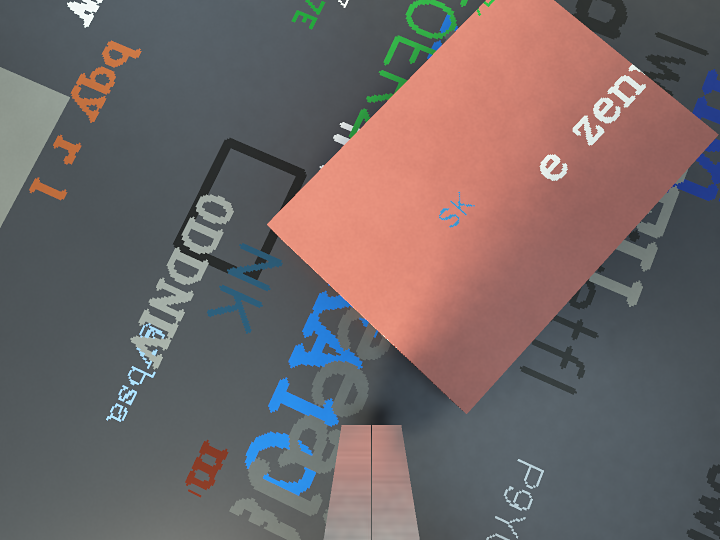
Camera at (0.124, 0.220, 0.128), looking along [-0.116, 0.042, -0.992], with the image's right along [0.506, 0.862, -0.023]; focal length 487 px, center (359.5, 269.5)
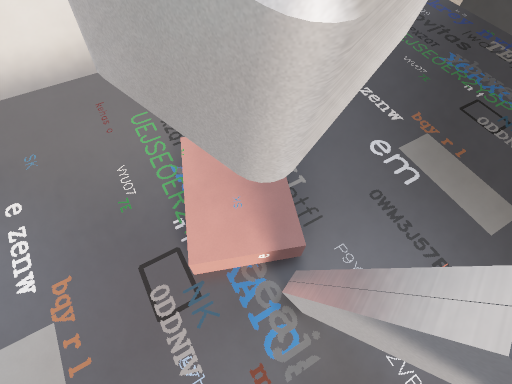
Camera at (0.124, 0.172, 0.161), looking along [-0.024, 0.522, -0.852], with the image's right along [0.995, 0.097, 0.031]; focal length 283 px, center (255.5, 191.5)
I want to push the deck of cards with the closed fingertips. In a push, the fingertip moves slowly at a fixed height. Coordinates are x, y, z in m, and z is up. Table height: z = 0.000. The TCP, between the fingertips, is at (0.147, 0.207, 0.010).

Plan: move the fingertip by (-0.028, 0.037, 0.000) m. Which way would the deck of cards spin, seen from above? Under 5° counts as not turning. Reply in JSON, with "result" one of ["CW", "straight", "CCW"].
{"result": "straight"}
